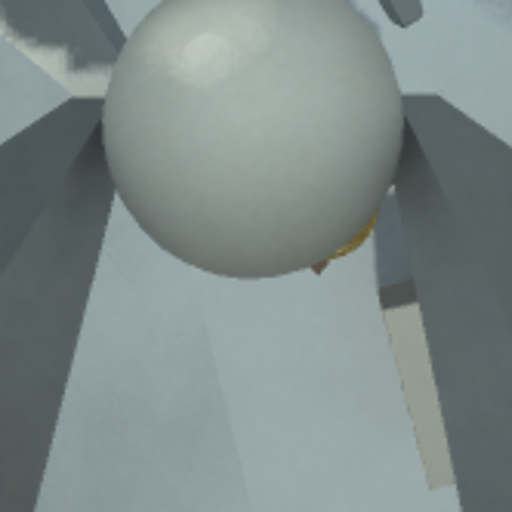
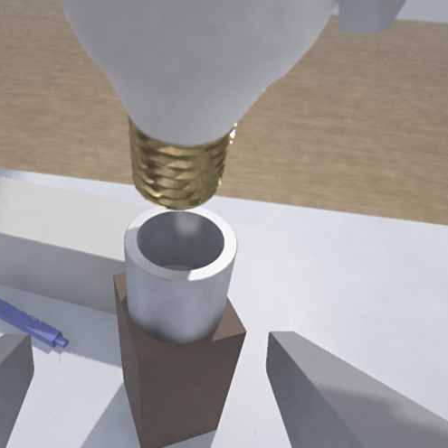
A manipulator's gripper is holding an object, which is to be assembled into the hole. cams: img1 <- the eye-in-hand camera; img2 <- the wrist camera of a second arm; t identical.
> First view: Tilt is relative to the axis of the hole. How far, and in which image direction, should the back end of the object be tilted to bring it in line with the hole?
9° to the right
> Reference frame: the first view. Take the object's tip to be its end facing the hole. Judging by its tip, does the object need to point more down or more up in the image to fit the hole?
up
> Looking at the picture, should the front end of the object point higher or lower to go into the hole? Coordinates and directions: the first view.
higher
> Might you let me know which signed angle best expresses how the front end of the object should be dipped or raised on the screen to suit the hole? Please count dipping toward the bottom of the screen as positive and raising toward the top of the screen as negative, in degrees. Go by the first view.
-14°
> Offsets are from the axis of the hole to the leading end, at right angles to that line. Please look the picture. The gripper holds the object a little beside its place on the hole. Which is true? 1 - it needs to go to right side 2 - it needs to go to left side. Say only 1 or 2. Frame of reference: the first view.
2
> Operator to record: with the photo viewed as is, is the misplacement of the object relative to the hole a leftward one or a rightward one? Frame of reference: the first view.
Rightward
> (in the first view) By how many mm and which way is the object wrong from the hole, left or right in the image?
5.5 mm right
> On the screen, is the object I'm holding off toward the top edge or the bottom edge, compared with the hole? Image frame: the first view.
bottom
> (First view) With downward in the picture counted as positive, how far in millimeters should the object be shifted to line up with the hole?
-5.7 mm
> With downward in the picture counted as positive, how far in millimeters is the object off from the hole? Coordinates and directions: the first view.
+5.7 mm
